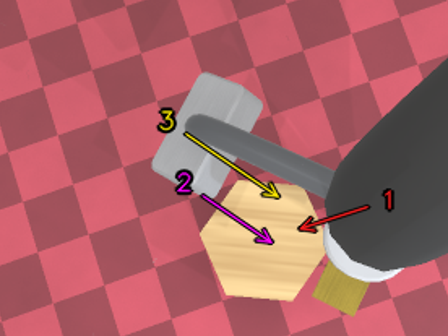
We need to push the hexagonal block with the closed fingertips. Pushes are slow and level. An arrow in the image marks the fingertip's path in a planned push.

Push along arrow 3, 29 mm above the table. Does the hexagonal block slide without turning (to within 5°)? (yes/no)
no
